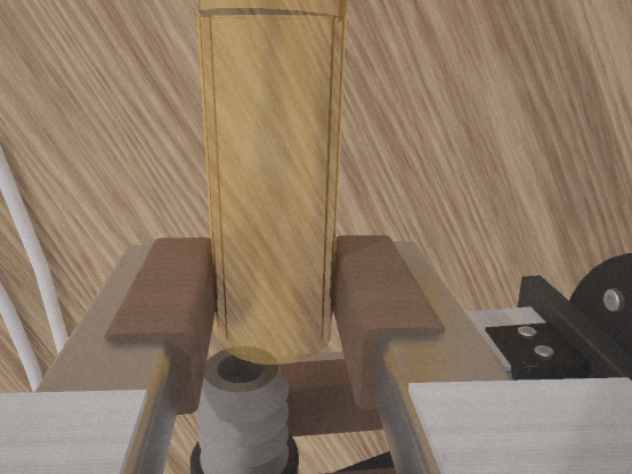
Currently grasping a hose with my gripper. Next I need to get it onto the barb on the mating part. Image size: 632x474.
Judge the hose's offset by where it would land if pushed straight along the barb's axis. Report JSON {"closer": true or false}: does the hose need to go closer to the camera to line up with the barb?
{"closer": true}
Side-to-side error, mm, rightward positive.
6 mm
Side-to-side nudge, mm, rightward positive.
-6 mm
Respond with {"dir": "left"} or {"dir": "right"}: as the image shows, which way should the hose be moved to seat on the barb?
{"dir": "left"}
